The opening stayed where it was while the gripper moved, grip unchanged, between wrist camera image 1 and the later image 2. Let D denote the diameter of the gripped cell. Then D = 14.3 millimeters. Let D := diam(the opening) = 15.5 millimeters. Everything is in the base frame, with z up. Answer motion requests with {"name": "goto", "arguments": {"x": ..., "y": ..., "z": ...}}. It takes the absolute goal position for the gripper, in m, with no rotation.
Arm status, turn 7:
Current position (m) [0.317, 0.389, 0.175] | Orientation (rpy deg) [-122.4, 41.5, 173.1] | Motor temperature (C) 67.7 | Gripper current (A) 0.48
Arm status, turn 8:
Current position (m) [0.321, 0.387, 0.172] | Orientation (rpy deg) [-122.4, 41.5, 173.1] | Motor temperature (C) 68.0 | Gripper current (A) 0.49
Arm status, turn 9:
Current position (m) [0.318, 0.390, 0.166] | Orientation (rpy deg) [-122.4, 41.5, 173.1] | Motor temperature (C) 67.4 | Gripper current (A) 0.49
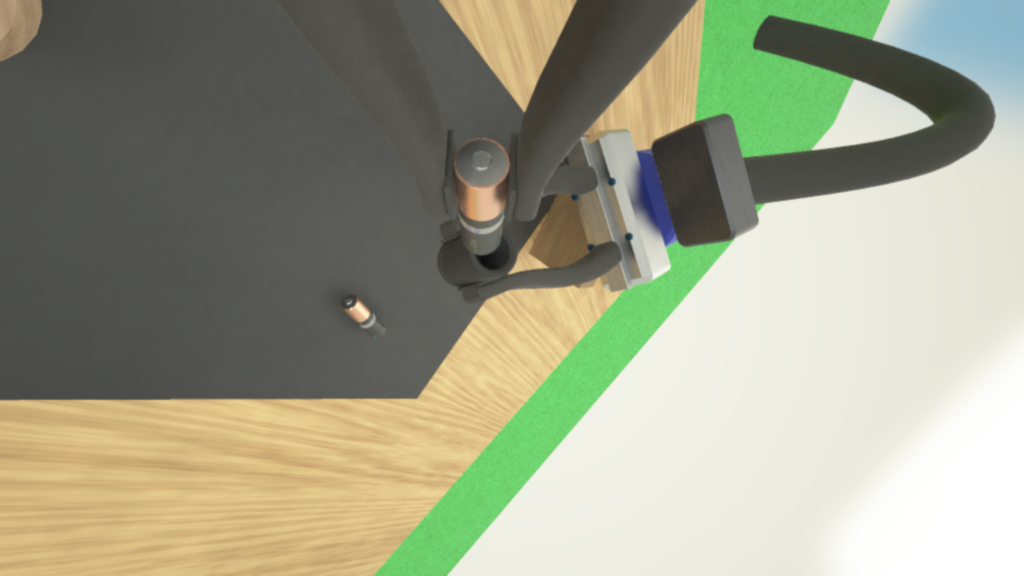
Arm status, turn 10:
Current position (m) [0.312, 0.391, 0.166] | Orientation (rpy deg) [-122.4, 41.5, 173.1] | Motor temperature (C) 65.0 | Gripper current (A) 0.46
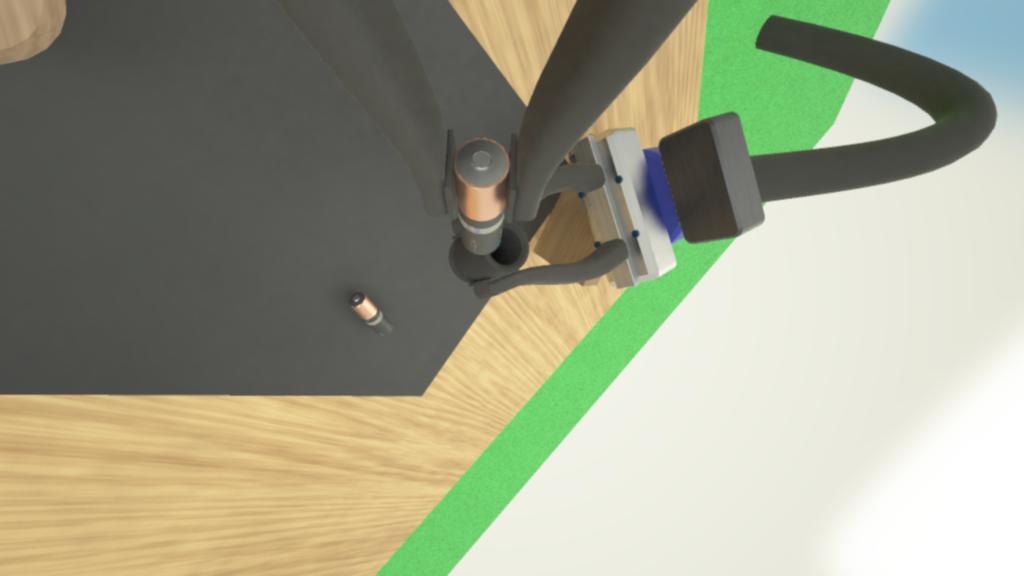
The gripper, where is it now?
[0.312, 0.391, 0.166]
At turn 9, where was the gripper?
[0.318, 0.390, 0.166]
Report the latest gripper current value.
0.46 A
